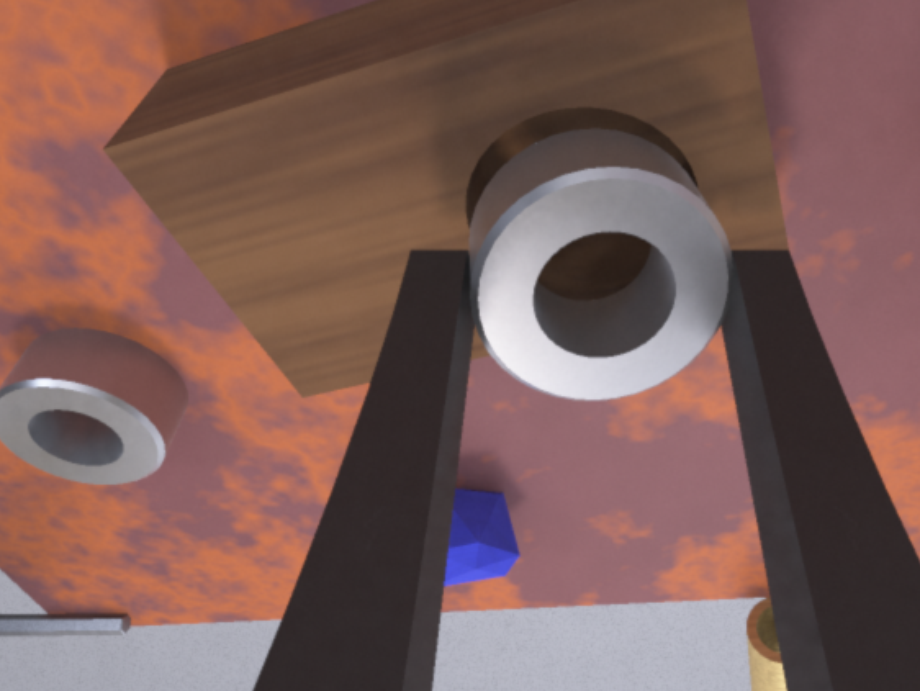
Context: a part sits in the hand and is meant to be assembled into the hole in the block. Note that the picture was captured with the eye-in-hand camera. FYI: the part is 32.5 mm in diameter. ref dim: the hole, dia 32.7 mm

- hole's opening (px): (582, 213)
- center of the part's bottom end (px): (588, 244)
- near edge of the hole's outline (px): (580, 107)
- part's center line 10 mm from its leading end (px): (599, 279)
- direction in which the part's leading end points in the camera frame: [-0.12, -0.51, 0.85]
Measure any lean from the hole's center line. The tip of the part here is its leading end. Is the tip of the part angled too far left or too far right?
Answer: Too far left
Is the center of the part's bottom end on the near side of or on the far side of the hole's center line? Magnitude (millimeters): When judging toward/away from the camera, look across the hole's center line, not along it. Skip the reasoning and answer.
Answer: far side, 1.6 mm
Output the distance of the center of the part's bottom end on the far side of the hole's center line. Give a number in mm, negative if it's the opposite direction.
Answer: 1.6
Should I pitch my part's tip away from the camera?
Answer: No.
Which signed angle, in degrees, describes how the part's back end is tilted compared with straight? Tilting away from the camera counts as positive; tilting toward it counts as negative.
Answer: -12°
